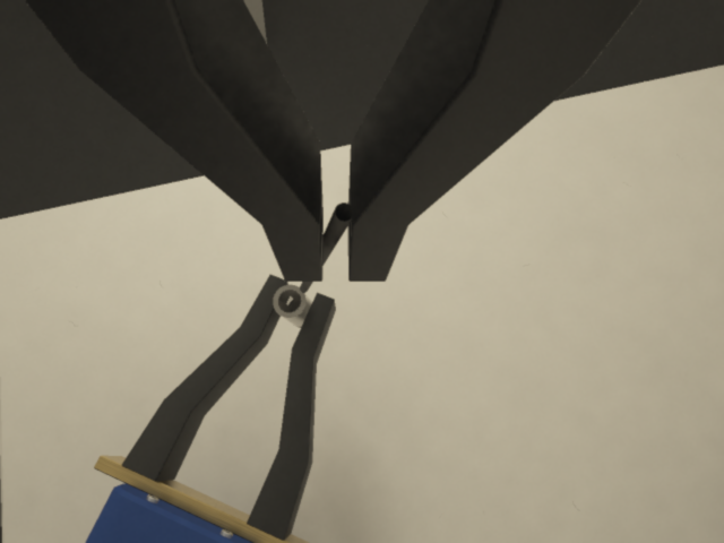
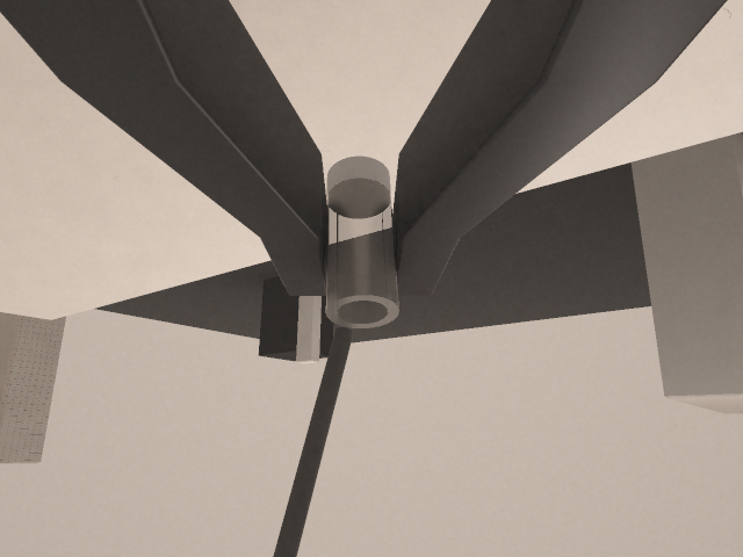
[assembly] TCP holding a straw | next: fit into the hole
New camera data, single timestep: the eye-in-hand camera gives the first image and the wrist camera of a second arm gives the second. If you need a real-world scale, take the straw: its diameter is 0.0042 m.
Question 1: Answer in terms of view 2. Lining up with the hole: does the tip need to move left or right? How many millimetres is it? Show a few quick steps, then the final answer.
Tip at (344, 331), hole at (362, 312)
Gap along the axis ≈ 0.6 mm
Pushed straight in, it lands at (344, 329)
Its miss has a component of 18.4 px left
Scale that way ≈ 4.52 px/mm
Offset = 18.4 / 4.52 = 4.1 mm
So: 4.1 mm right
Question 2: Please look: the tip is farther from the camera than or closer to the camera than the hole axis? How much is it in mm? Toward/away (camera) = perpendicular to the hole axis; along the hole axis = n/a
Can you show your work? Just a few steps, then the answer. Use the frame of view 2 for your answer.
View 2: tip at (344, 331), hole at (362, 312)
View 1: tip at (303, 288), hole at (289, 301)
Let g be the gap along the axis, d the offset away from view 2's camera, and s the offset to the right in view 2
s ≈ -4.1 mm
In view 2 it looks 4.1 mm out along the axis: 0.89 g + 0.45 d + 0.01 s = 4.1
In view 1 it looks -8.8 mm across the axis (down is positive): -0.94 d + 0.33 s = -8.8
Solving: g = 0.6 mm, d = 7.9 mm
So: 7.9 mm farther
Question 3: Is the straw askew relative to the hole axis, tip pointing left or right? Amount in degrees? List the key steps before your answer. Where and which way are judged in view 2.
Tip at (344, 331)
30 mm back along its center line: (309, 465)
If it were straight, that would be at (346, 469)
The difference has a component of 37.0 px left
At about 5.05 px/mm, that's 37.0 / 5.05 = 7.3 mm
Its rear end leans asin(7.3 / 30) = 14° that way, so its tip points right
So: 14 degrees right
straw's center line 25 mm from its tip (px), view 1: (307, 282)
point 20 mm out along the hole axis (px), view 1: (280, 293)
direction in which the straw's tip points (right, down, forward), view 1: [-0.15, 0.15, 0.98]
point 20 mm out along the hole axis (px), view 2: (365, 403)
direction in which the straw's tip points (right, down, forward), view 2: [0.21, -0.83, 0.52]
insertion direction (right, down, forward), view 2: [-0.03, -0.85, 0.53]
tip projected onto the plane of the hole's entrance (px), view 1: (304, 288)
